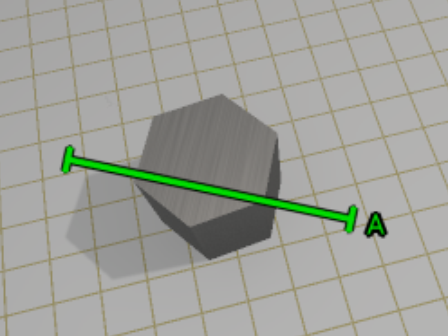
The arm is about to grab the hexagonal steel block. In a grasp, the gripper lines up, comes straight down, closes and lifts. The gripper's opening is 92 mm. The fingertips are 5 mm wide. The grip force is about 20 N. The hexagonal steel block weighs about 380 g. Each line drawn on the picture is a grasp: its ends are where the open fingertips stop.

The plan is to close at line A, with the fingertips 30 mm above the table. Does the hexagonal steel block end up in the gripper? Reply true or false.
true
